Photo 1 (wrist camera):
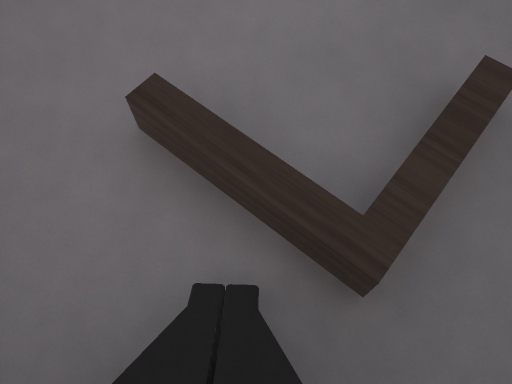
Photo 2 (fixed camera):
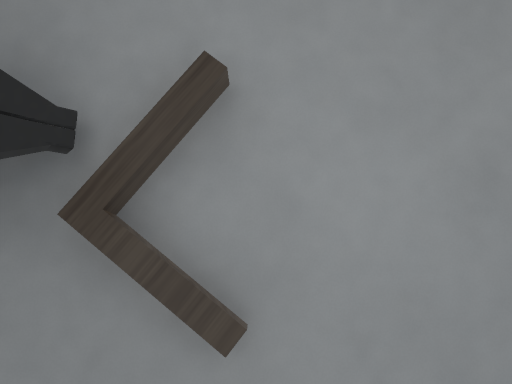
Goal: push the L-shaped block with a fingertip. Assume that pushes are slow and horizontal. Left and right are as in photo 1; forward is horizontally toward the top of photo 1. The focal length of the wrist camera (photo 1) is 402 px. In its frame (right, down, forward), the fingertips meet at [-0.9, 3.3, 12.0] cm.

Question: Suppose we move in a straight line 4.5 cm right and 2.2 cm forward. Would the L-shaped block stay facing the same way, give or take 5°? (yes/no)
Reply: no

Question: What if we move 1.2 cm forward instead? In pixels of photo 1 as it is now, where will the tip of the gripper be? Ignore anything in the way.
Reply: [227, 262]

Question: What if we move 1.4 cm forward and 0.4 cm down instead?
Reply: [228, 258]
